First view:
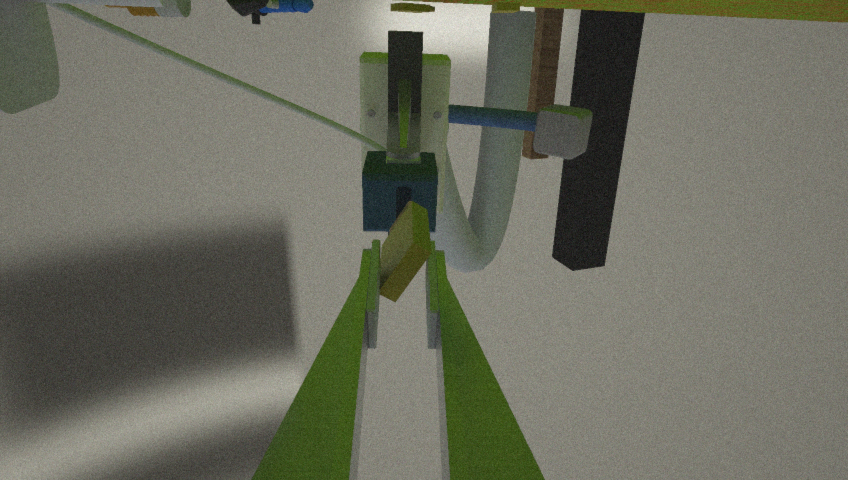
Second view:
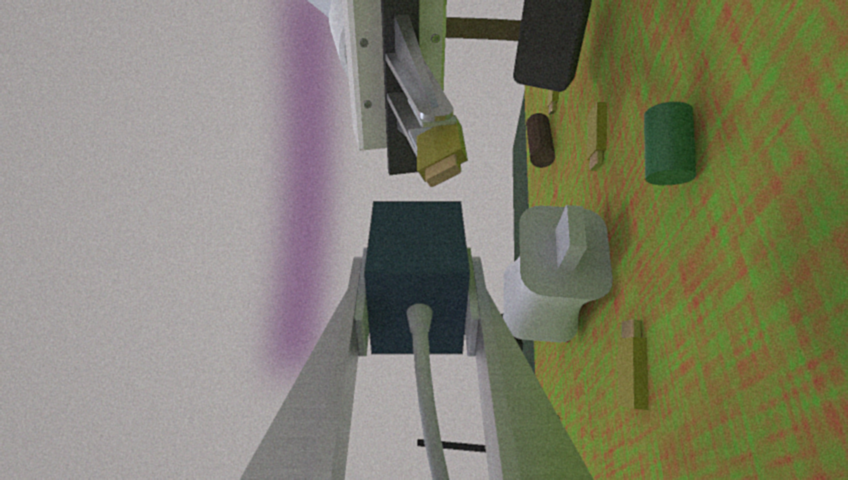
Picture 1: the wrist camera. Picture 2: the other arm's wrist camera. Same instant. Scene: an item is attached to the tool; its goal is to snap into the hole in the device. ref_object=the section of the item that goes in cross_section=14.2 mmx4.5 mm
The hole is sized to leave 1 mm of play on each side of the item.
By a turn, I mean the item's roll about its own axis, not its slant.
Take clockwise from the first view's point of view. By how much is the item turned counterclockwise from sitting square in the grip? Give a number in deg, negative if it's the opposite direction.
-31
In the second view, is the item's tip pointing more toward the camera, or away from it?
Toward
